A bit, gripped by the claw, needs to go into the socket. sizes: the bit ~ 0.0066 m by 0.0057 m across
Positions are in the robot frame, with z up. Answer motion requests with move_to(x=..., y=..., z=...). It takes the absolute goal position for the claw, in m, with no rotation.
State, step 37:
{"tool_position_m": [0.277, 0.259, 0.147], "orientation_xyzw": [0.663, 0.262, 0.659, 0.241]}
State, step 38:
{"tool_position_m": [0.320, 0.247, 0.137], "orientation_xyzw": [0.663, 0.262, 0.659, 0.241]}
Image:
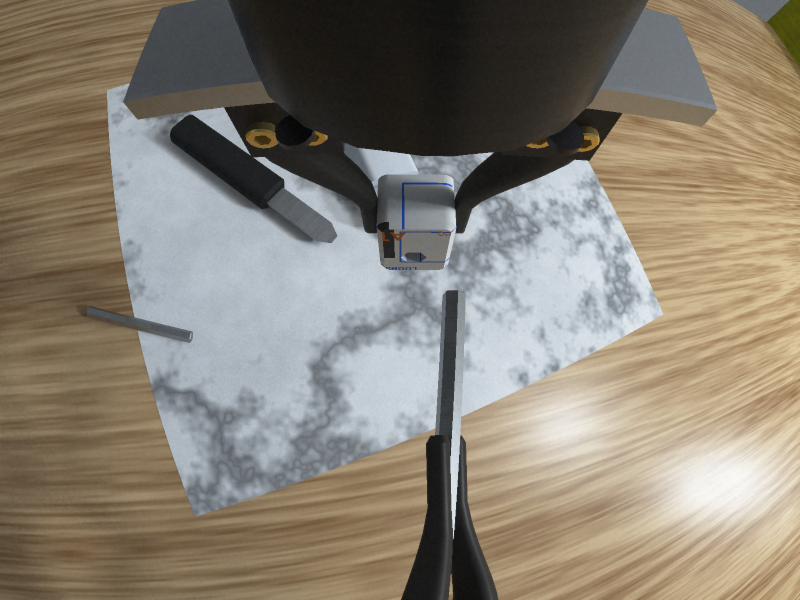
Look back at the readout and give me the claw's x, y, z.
[0.320, 0.247, 0.137]

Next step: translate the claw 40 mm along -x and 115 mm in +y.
move_to(x=0.280, y=0.362, z=0.137)
